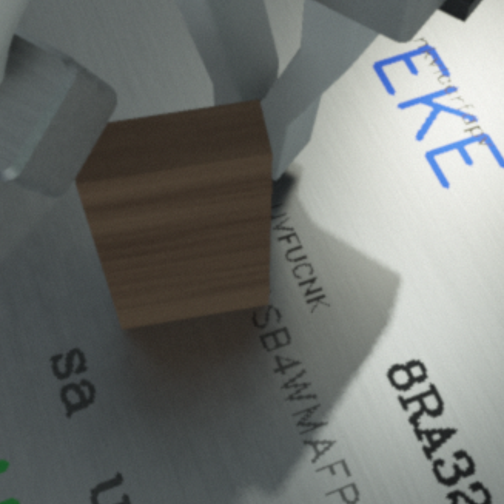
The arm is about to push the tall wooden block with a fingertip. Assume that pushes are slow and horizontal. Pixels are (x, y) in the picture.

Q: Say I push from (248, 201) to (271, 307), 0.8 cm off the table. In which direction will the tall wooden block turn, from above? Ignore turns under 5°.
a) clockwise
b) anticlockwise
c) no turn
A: a
